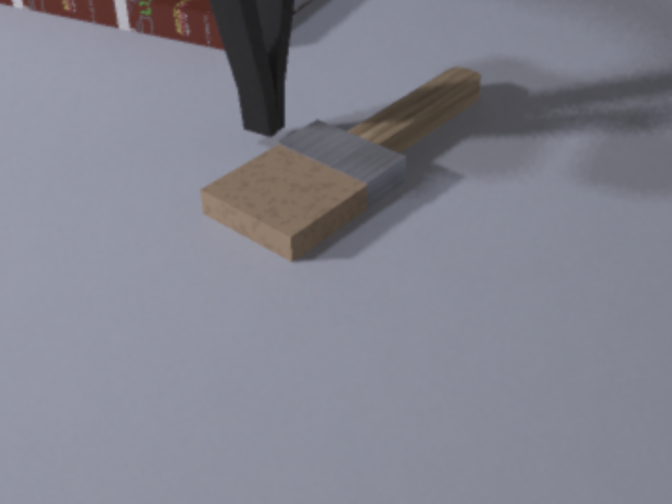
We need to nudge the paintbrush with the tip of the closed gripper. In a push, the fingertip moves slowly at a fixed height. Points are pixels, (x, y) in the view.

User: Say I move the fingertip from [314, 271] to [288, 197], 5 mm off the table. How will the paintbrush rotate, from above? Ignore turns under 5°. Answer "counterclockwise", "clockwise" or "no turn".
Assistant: clockwise
